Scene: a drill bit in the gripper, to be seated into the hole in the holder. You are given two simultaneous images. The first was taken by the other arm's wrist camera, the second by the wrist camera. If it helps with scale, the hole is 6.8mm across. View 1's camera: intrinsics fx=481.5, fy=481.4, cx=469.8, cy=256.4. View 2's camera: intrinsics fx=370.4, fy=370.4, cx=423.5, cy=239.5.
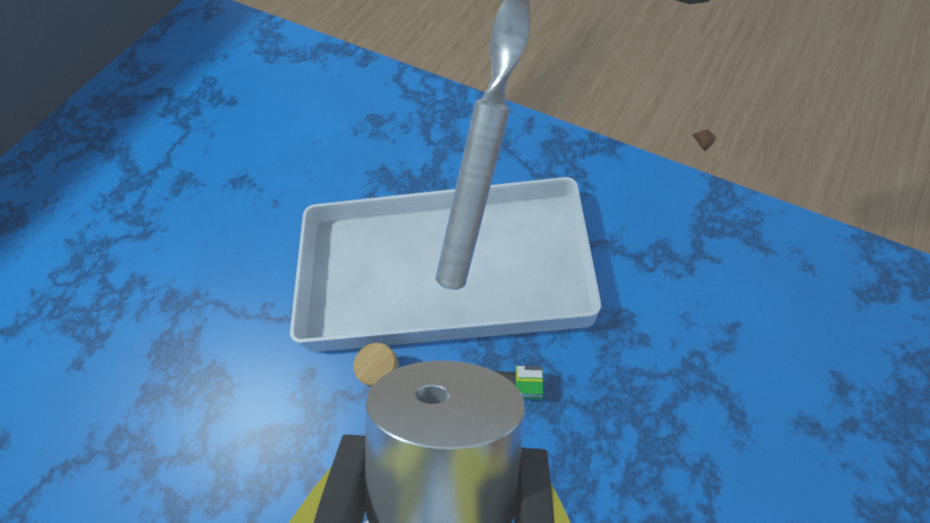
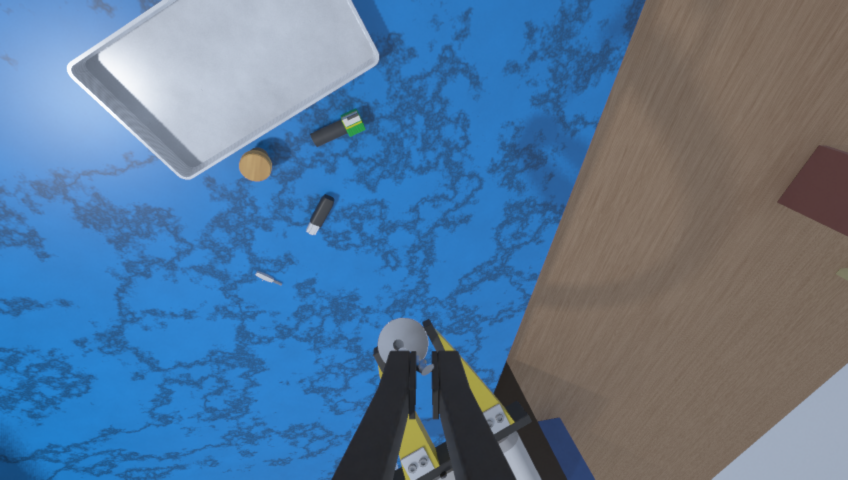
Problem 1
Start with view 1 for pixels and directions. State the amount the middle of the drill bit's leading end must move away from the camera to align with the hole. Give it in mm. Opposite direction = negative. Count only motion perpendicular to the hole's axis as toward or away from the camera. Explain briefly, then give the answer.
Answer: Leading end at (449, 283), hole at (432, 394)
Gap along the axis ≈ 25.4 mm
Pushed straight in, it lands at (443, 407)
Its miss has a component of 12.6 px nearer to the camera
Scale that way ≈ 2.74 px/mm
Offset = 12.6 / 2.74 = 4.6 mm
So: +4.6
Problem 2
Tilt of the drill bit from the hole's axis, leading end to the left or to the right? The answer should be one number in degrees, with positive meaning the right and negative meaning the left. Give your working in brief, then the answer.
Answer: Leading end at (449, 283)
30 mm back along its center line: (489, 117)
If it were straight, that would be at (458, 112)
The difference has a component of 30.6 px to the right
At about 6.11 px/mm, that's 30.6 / 6.11 = 5.0 mm
Its rear end leans asin(5.0 / 30) = 10° that way, so its leading end points to the left
So: -10
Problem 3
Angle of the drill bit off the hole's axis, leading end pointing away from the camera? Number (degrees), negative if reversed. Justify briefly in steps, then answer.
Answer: If it were straight, the drill bit would be seen about 72° from end-on
It's seen about 66° from end-on
Its rear end leans 72 - 66 = 6° nearer to the camera, so its leading end points further from the camera
So: +6
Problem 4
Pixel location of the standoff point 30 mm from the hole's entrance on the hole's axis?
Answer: (438, 252)
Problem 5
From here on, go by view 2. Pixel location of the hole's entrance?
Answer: (398, 344)
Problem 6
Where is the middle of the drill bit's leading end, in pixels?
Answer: (402, 352)
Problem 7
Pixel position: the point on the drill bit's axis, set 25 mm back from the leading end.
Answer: (409, 357)
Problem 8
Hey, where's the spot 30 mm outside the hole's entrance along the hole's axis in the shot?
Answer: (393, 348)
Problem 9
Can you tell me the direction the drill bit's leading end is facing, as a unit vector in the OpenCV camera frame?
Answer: [-0.19, 0.20, 0.96]
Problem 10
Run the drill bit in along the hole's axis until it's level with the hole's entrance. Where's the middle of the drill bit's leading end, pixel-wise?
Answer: (405, 349)
